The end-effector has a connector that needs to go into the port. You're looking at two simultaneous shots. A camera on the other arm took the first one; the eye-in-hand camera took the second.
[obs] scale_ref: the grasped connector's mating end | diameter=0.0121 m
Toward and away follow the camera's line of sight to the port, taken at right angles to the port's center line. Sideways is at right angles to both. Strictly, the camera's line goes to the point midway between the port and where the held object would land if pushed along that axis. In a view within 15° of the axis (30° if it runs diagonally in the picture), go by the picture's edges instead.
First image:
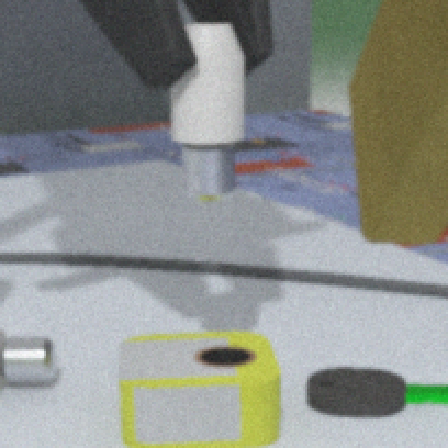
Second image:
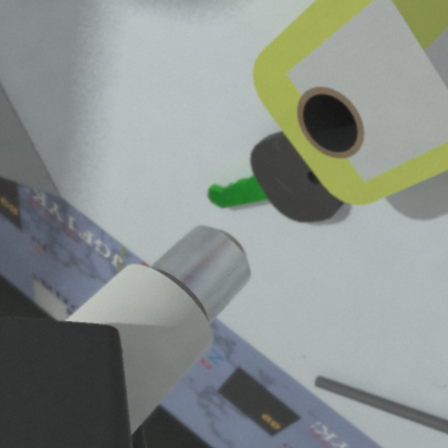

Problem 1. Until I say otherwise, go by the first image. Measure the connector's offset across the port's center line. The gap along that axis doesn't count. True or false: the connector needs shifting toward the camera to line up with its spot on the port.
True
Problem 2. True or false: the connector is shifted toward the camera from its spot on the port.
False
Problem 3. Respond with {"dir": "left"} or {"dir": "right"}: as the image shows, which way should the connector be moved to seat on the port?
{"dir": "right"}
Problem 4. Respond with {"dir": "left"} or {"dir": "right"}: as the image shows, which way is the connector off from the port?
{"dir": "left"}
